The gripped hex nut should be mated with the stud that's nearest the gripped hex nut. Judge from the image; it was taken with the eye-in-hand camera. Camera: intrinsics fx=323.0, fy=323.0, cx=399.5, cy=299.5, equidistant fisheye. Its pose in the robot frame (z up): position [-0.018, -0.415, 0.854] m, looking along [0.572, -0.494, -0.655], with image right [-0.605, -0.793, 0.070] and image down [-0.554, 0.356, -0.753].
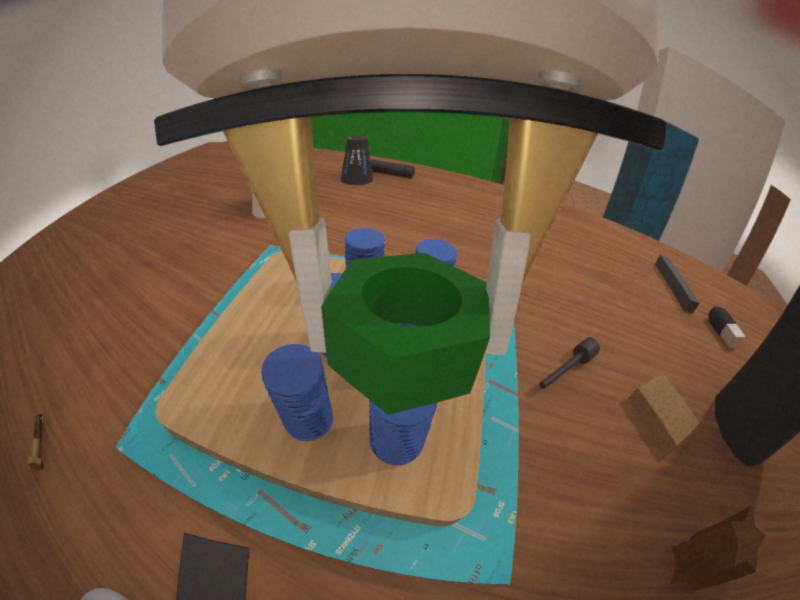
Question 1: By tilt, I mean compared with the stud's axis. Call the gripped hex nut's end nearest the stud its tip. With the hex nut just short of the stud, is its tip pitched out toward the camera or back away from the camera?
Out toward the camera

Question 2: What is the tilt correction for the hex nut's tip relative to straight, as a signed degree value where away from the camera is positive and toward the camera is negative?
+4°

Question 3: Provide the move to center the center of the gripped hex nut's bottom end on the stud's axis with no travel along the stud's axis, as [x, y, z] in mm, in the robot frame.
[-0.8, -0.9, 0.0]

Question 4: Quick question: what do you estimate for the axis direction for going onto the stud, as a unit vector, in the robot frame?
[0.00, 0.00, -1.00]

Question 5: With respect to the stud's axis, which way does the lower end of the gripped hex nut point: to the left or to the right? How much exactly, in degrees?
right, 1°

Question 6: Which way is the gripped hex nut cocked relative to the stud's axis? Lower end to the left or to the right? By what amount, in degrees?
right, 1°

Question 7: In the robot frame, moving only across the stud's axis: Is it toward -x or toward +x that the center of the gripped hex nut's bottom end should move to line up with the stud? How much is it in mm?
-x, 0.8 mm

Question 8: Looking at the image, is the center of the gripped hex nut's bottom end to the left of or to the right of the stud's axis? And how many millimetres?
left, 1.2 mm

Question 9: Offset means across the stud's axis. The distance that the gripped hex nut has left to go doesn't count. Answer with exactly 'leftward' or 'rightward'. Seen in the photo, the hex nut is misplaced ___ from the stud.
leftward

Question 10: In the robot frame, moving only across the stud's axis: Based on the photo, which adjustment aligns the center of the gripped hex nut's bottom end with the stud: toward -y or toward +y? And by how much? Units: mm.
-y, 0.9 mm
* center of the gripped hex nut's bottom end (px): (405, 351)
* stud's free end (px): (403, 393)
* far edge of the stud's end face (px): (407, 368)
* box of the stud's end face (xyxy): [371, 368, 435, 422]
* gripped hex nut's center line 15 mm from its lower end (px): (411, 301)
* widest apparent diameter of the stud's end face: 64 px
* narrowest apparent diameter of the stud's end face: 53 px
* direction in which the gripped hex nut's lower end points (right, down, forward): [-0.07, 0.80, 0.59]
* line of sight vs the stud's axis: 33°
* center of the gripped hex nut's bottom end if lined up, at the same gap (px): (410, 352)
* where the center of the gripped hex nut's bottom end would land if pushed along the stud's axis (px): (399, 393)
